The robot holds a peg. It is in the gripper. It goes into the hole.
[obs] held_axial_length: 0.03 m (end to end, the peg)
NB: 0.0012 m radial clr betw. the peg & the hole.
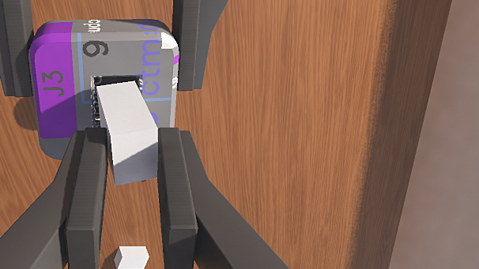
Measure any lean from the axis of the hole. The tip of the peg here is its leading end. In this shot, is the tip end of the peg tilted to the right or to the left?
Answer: It's tilted to the left.
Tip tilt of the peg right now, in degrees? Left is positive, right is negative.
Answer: +7°
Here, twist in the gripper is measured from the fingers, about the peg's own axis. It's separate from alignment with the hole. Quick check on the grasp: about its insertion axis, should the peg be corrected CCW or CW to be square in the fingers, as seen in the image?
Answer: CW
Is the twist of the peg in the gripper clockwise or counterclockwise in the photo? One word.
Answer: counterclockwise
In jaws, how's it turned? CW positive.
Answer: -3°
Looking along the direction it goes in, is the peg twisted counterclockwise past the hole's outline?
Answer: Yes.
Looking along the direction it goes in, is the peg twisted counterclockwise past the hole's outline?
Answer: Yes.
